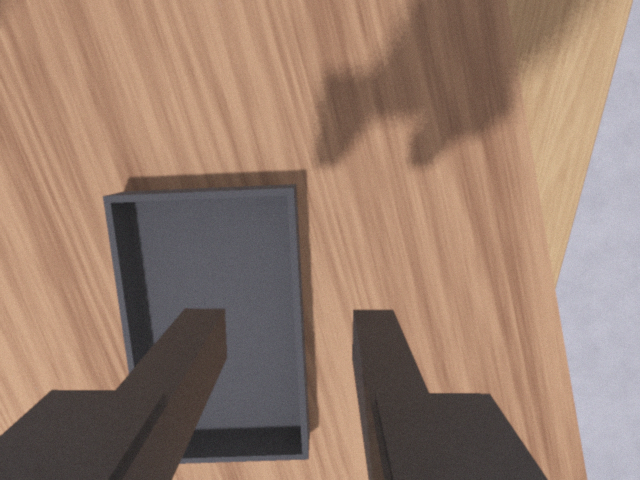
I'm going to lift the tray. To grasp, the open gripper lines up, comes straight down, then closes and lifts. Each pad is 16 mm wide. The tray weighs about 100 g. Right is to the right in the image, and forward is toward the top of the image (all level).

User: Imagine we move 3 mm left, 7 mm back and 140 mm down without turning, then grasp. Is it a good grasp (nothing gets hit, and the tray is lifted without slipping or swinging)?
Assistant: Yes.
